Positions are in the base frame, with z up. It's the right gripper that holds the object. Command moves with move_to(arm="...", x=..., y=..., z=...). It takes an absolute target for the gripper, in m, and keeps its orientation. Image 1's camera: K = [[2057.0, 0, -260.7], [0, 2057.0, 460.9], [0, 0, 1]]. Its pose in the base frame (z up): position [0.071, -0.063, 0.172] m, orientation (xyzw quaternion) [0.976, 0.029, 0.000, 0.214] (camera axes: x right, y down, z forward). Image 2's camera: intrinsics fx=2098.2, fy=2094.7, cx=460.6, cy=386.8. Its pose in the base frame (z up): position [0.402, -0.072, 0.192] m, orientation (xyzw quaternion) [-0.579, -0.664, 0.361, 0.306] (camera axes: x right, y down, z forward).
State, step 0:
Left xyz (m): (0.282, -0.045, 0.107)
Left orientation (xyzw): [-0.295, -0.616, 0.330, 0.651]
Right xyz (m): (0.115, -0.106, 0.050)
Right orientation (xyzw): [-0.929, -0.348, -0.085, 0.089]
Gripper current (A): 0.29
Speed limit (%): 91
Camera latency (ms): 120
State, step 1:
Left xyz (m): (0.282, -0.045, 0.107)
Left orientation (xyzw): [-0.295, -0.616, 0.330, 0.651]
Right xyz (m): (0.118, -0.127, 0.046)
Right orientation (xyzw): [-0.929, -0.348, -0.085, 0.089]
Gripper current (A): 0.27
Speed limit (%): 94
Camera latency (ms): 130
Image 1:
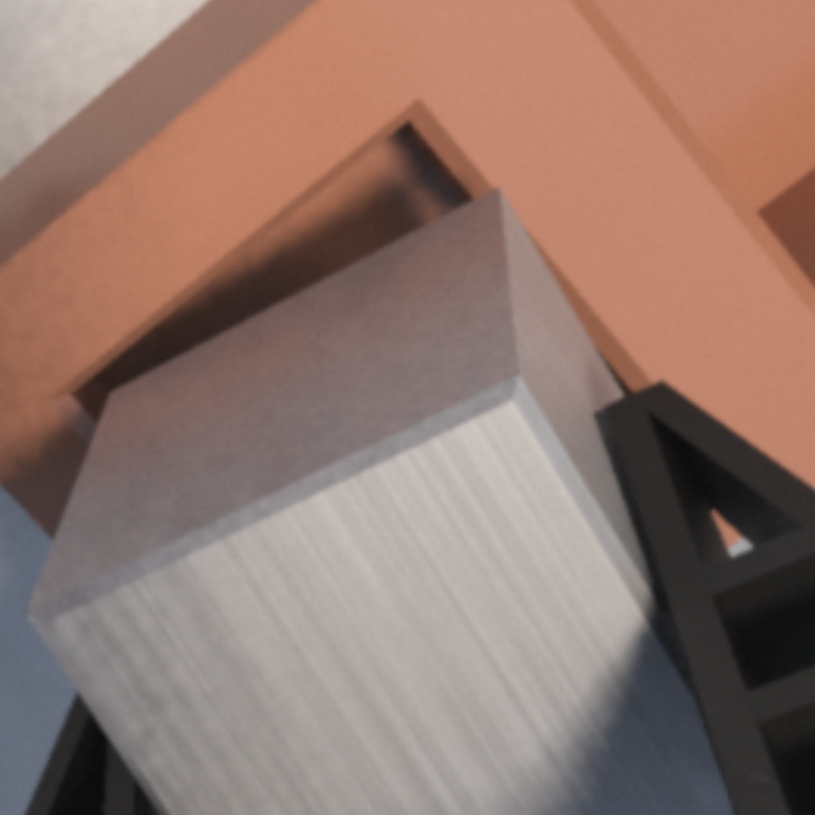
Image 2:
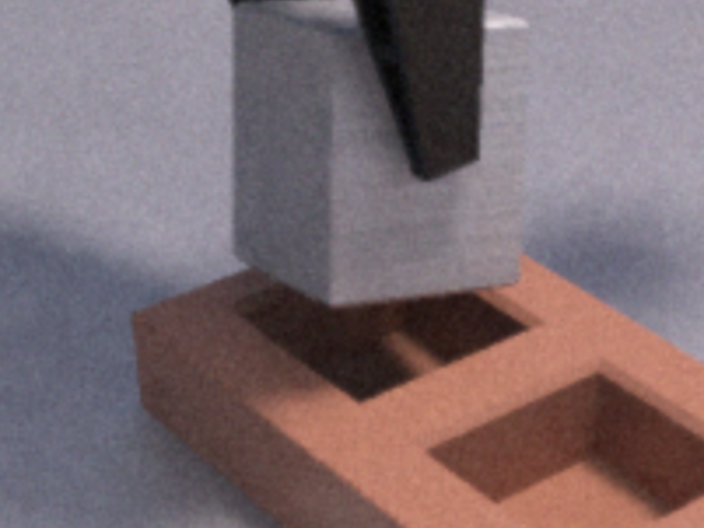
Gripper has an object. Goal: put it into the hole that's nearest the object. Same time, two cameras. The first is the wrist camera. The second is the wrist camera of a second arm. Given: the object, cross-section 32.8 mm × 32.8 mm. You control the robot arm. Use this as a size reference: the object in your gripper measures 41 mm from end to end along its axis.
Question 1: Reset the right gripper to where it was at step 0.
move_to(arm="right", x=0.115, y=-0.106, z=0.050)
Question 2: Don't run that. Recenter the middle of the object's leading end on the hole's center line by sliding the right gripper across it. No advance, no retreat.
move_to(arm="right", x=0.117, y=-0.126, z=0.046)
